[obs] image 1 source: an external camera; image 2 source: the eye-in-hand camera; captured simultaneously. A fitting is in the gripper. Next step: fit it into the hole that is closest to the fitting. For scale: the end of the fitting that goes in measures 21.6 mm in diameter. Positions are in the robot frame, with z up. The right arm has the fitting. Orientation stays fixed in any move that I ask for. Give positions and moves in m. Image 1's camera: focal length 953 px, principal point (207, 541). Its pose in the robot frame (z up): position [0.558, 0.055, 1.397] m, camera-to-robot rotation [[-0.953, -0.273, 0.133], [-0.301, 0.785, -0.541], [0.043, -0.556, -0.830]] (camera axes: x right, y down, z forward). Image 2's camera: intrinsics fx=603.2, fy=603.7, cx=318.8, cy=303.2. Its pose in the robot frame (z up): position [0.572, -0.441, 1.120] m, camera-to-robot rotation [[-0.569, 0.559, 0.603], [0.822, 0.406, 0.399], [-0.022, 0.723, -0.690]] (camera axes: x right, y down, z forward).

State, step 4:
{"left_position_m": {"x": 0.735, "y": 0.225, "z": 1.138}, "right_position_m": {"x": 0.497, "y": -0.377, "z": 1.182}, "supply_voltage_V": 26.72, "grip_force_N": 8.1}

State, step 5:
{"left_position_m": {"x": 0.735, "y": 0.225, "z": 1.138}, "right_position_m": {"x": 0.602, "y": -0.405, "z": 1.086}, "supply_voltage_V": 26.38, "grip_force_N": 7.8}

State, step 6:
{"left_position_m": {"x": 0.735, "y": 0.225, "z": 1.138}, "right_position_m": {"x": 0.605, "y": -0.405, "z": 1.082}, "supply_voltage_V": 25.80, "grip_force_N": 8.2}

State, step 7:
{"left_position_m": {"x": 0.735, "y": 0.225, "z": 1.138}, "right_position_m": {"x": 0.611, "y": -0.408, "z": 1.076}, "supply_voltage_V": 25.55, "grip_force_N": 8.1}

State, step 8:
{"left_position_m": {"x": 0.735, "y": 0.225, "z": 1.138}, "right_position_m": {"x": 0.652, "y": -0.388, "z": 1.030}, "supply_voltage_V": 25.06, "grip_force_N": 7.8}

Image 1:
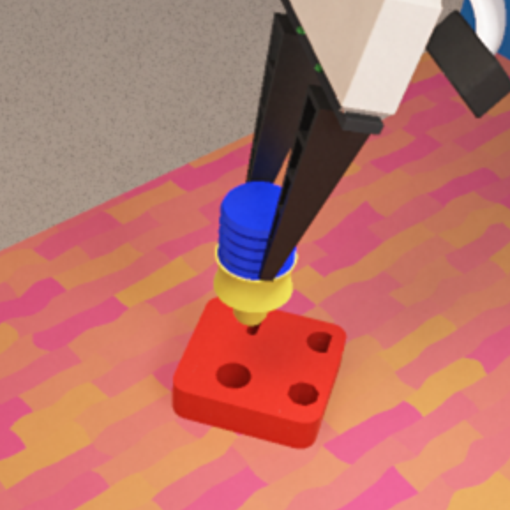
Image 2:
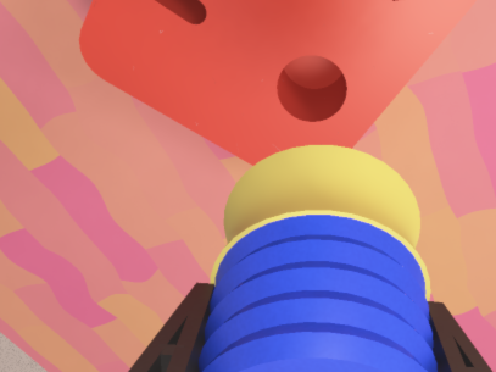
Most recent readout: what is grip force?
7.8 N

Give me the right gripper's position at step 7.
{"x": 0.611, "y": -0.408, "z": 1.076}
